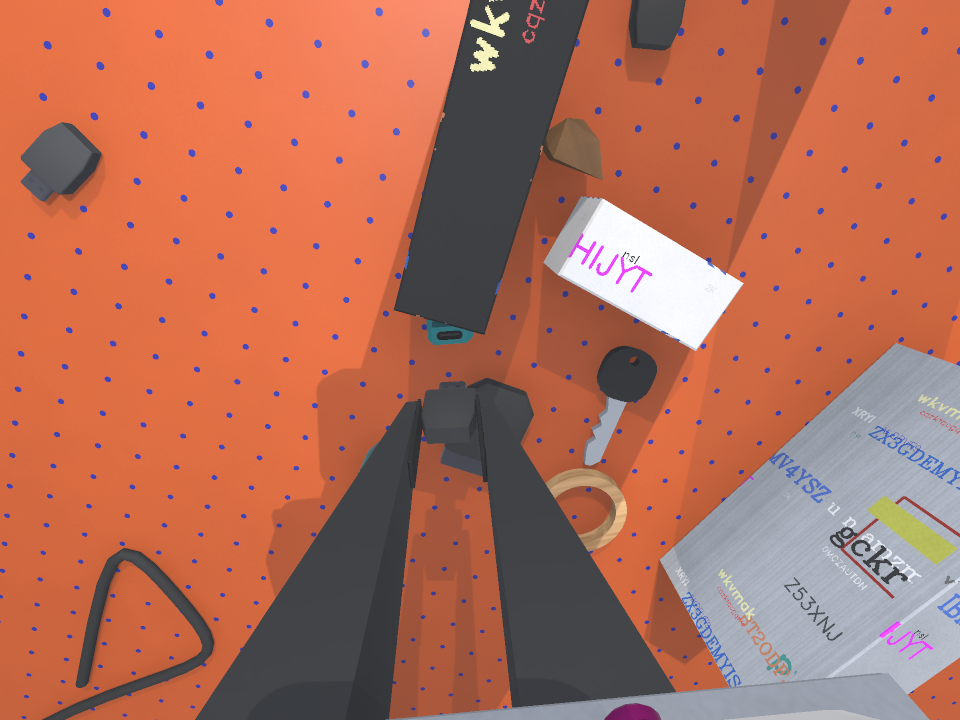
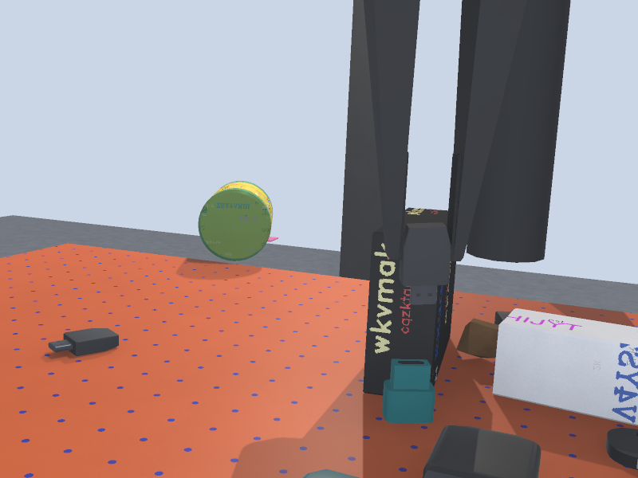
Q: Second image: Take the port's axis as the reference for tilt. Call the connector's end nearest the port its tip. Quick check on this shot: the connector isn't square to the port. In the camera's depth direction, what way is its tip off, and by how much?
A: Away from the camera, 9°
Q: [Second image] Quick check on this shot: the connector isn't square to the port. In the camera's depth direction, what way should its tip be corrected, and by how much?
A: Toward the camera, 9°
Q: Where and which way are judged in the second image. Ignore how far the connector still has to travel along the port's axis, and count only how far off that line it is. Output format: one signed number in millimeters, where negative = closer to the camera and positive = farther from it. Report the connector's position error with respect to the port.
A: -8.5
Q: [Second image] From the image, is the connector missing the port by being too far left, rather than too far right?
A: No
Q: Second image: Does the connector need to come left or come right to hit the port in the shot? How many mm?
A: Left, 2.4 mm
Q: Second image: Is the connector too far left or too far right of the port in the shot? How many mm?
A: Right, 2.4 mm
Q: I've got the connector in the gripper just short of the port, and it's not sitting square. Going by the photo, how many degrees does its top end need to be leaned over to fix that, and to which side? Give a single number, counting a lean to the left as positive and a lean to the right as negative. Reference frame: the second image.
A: -2°
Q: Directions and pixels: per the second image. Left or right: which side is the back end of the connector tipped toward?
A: Left
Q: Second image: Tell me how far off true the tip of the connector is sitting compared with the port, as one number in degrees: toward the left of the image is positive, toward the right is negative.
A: -2°
